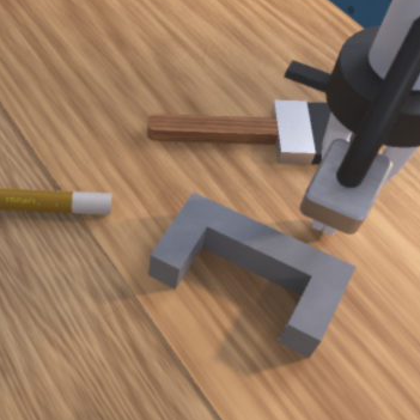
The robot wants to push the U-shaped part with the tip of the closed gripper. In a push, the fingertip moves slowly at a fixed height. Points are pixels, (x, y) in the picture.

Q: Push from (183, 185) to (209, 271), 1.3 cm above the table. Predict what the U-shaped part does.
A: It slides, and turns counterclockwise by about 40° (seen from above).
